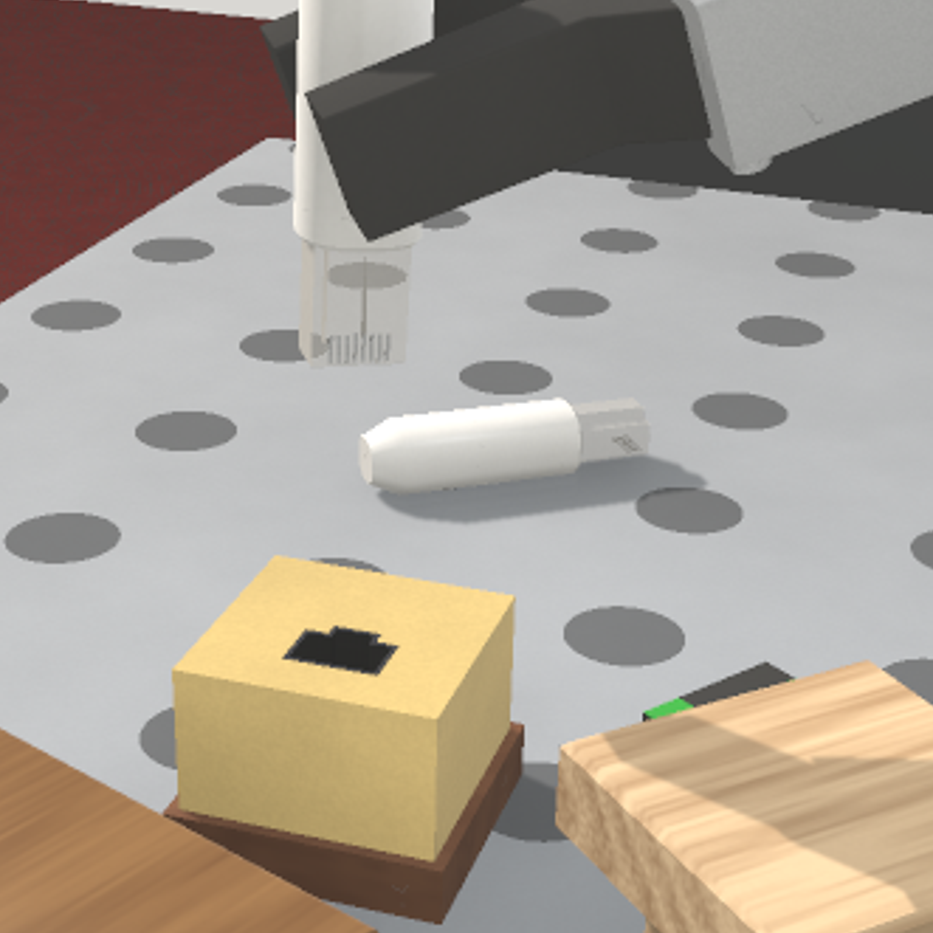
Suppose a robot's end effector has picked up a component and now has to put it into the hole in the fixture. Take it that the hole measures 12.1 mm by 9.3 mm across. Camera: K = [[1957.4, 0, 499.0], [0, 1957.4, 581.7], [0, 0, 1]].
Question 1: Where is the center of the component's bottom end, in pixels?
(351, 357)

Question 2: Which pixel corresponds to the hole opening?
(340, 652)

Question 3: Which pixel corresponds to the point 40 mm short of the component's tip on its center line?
(365, 18)

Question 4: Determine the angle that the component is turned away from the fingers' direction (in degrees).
67 degrees

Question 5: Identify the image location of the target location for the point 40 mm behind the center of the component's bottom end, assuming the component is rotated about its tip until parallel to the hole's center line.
(351, 19)

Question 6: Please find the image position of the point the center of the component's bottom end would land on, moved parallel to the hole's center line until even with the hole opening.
(352, 671)

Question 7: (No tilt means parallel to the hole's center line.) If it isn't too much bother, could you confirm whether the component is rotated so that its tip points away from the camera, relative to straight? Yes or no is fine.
No

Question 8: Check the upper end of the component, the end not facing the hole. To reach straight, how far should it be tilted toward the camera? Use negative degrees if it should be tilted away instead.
2°

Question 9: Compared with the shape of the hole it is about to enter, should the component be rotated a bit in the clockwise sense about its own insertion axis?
Yes

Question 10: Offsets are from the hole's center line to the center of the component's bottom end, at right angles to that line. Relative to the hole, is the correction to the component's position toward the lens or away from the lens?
Away from the lens

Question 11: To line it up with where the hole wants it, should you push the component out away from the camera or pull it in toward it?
Push out

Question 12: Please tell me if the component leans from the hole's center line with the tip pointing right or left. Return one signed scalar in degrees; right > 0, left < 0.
-2

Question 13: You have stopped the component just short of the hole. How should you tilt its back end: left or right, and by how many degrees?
Left, 2°
